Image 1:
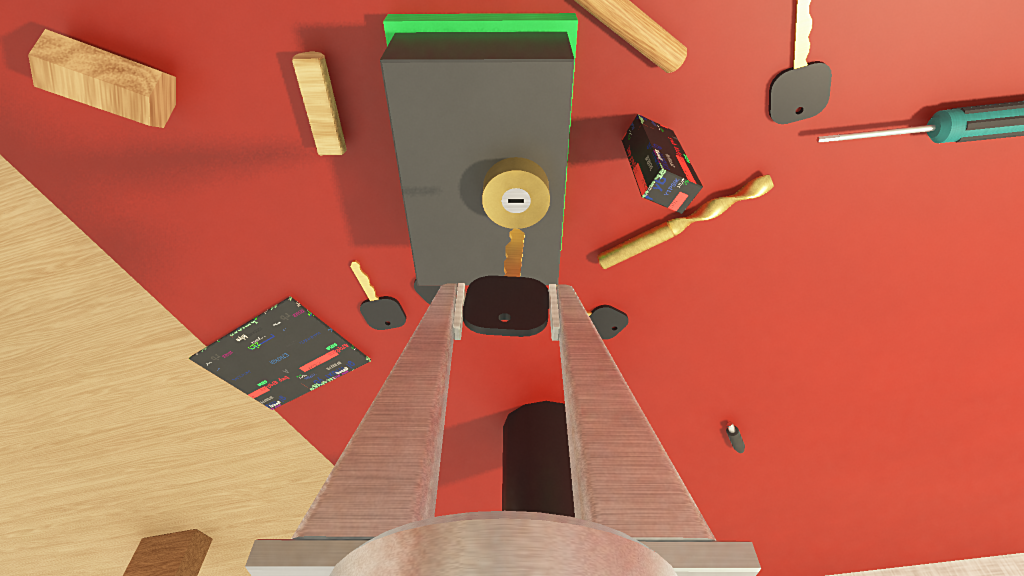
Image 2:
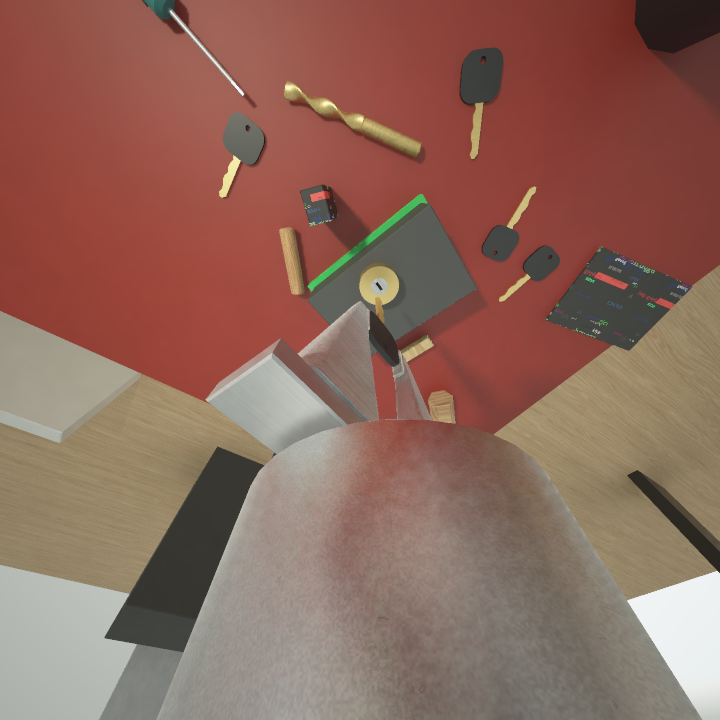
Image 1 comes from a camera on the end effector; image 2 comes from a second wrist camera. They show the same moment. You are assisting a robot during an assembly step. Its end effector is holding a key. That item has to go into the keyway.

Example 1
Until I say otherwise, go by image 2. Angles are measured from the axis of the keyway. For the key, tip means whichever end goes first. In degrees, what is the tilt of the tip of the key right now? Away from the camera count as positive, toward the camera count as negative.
-6°
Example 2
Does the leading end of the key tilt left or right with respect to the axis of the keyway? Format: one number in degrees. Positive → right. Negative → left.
2
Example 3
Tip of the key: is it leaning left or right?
Right.
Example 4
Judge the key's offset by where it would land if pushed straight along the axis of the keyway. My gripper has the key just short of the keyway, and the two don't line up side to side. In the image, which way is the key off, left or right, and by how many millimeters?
Left, 1.7 mm
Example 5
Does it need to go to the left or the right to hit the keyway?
right
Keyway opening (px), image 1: [516, 200]
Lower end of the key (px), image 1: [516, 230]
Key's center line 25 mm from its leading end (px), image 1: [511, 265]
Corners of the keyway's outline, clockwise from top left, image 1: [508, 198], [524, 198], [524, 202], [508, 202]
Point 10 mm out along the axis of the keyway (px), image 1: [516, 213]
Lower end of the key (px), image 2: [378, 299]
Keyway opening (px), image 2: [379, 286]
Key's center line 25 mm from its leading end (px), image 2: [380, 317]
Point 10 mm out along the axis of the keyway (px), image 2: [379, 290]
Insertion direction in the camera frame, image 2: [0.01, -0.49, 0.87]
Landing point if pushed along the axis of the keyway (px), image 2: [377, 288]
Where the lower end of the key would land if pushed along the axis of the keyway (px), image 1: [515, 197]
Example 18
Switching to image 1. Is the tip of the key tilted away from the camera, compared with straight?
Yes
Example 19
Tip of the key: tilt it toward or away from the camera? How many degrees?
Toward, 4°
